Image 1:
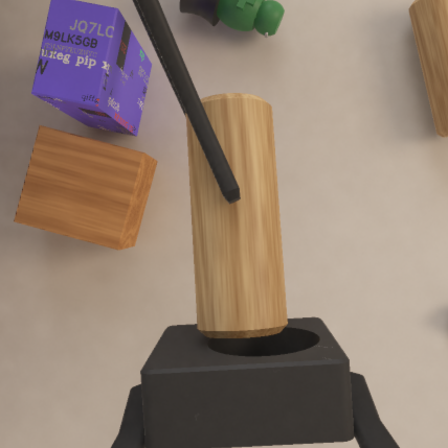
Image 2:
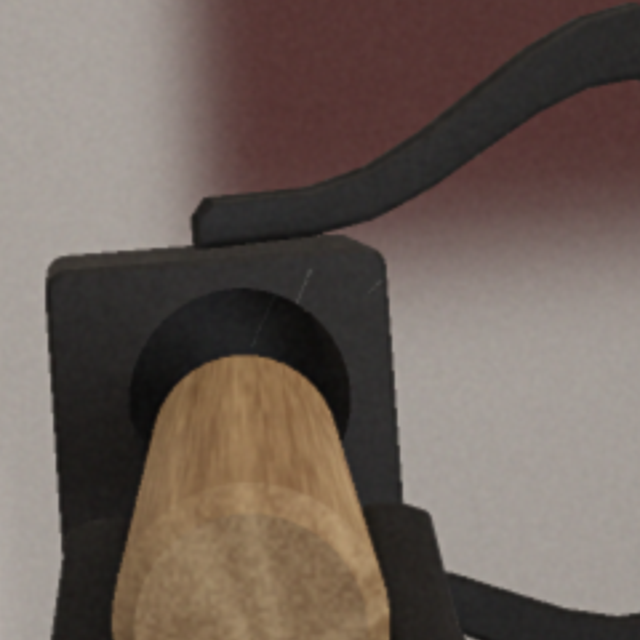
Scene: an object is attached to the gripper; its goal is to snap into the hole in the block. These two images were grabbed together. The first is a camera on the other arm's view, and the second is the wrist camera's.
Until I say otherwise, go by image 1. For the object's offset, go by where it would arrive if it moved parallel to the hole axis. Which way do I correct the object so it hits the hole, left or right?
right
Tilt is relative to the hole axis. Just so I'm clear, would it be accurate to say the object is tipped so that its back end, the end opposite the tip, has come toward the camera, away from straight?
No
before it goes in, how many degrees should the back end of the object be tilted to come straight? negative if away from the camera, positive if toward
+7°
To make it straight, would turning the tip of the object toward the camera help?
No
